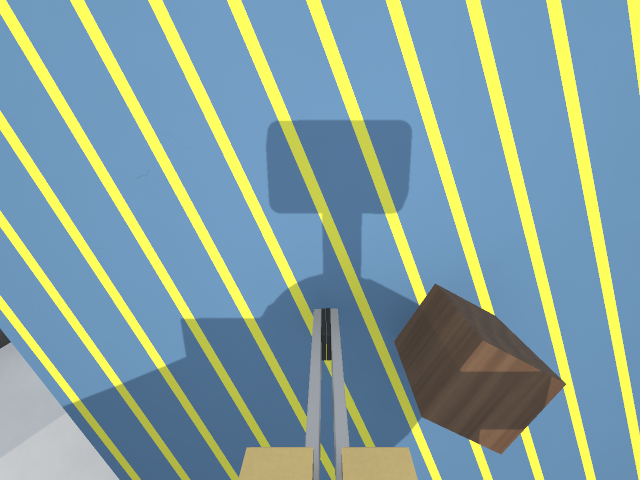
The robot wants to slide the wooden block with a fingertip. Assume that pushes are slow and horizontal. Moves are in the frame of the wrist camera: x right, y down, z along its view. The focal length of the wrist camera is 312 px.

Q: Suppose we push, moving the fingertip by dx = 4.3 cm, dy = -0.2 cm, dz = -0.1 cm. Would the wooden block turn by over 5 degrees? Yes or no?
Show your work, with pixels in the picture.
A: The push goes from [325, 319] to [432, 314].
In the picture, it goes mostly right.
The center of mass is at [464, 358]. Projected to the push's height, it's at [448, 335].
The push's line passes above the center of mass.
Pushing right, above the center of mass, turns it clockwise.
Answer: Yes
